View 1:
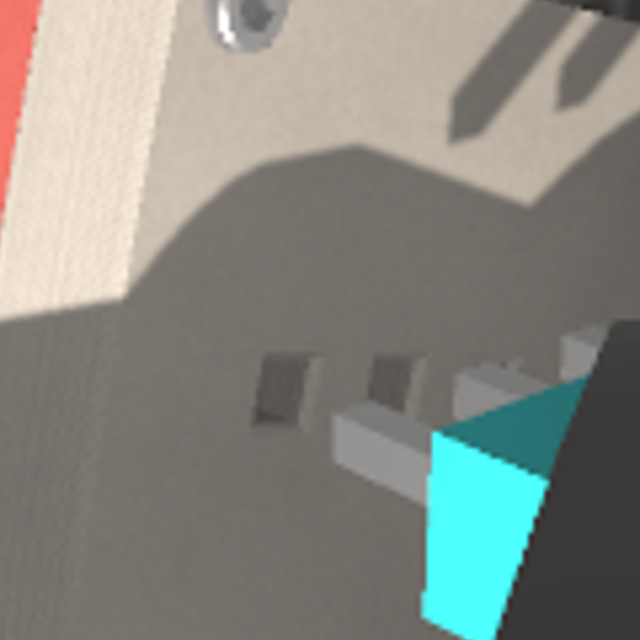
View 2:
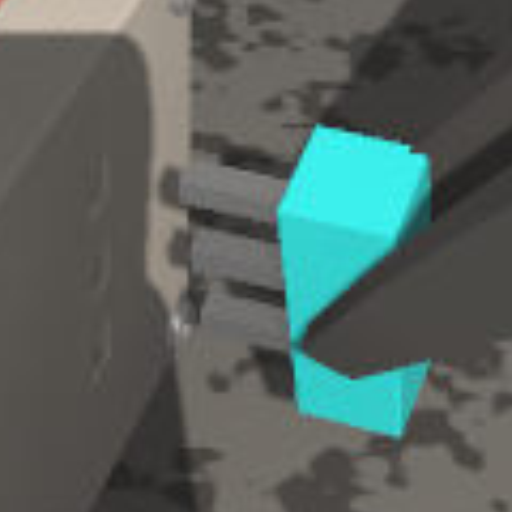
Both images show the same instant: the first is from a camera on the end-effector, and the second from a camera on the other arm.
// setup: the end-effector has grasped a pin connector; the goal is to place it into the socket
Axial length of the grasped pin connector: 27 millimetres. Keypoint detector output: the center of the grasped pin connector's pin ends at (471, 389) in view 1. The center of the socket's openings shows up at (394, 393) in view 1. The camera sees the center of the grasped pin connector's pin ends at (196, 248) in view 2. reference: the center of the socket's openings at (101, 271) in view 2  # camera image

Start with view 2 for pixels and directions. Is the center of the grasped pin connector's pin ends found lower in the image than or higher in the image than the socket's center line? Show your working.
Leading end at (196, 248), socket at (101, 271)
Gap along the axis ≈ 10.7 mm
Pushed straight in, it lands at (109, 230)
Its miss has a component of 42.5 px up in the image
Scale that way ≈ 8.46 px/mm
Offset = 42.5 / 8.46 = 5.0 mm
=> higher

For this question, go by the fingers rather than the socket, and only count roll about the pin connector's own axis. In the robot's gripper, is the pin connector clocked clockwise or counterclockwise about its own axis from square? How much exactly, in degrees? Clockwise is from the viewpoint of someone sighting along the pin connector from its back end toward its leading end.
7° clockwise

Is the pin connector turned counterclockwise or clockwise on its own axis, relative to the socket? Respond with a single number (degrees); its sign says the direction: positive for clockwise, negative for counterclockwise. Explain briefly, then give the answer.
Across its leading end, its midline runs from (190, 259) to (201, 236)
Matched to the socket, that would run from (190, 256) to (201, 239)
So it's rolled about 15° counterclockwise
=> -15

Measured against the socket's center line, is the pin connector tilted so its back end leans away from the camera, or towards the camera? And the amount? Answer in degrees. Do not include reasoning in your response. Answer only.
3° towards

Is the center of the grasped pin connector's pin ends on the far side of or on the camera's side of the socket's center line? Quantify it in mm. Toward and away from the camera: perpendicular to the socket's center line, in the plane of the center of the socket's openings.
0.1 mm to the camera's side

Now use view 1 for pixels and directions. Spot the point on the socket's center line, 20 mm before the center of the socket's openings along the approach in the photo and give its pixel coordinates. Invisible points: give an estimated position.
(594, 461)

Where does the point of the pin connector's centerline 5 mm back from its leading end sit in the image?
(521, 409)

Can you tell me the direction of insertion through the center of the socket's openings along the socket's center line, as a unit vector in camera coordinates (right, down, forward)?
[-0.81, -0.23, 0.53]

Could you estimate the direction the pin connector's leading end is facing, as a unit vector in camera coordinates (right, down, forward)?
[-0.79, -0.29, 0.54]

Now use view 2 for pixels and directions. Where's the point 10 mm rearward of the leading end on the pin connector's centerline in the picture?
(276, 267)

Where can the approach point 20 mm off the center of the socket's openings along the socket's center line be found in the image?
(263, 307)

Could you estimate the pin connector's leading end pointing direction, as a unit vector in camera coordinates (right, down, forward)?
[-0.91, -0.27, 0.30]

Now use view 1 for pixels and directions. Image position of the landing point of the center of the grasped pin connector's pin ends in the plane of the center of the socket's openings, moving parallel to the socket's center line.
(367, 354)

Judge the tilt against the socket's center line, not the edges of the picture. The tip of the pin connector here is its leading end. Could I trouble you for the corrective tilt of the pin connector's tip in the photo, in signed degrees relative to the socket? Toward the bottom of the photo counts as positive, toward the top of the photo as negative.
+3°

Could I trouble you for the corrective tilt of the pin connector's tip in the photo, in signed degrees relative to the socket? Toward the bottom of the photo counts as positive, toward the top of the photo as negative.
+3°
